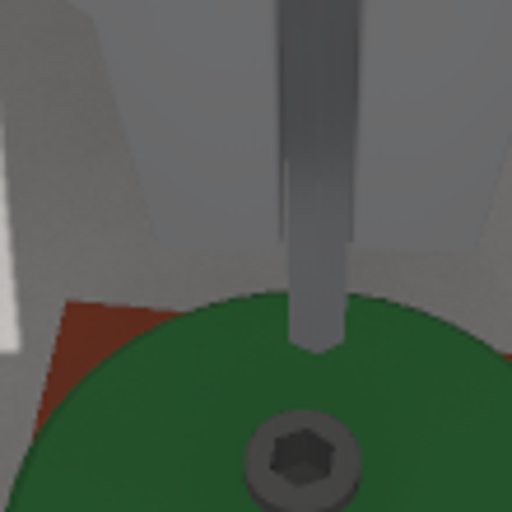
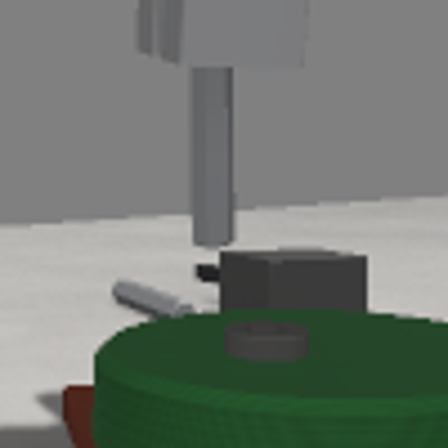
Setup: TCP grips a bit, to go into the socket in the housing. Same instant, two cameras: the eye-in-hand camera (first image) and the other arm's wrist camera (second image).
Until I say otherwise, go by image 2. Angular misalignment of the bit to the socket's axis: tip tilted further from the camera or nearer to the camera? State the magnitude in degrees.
further, 1°
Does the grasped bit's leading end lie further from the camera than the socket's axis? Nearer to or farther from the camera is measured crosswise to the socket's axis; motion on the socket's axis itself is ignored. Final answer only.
no
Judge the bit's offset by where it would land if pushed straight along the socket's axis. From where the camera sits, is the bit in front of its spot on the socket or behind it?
in front
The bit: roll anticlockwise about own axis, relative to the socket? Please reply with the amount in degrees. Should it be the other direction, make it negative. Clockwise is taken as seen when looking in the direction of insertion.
7
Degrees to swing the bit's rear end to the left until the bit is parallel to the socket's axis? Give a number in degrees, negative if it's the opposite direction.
-2
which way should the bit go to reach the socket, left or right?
right
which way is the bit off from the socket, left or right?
left
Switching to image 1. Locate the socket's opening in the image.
(302, 457)
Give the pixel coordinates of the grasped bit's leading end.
(316, 330)
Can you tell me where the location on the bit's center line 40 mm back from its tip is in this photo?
(318, 22)
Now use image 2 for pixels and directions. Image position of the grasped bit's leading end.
(213, 244)
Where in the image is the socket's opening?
(267, 328)
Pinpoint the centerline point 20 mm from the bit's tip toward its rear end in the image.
(211, 96)
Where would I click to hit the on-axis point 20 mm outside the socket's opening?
(271, 181)
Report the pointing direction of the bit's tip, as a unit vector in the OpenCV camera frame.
[0.02, 0.99, 0.10]
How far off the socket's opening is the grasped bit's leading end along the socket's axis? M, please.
0.0114 m
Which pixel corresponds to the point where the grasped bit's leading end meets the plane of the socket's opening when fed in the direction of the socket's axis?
(211, 328)
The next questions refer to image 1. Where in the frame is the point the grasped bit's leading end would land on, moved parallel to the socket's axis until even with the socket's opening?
(315, 391)
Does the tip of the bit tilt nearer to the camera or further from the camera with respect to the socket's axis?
nearer
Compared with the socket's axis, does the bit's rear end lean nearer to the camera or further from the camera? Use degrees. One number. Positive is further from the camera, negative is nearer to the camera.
2
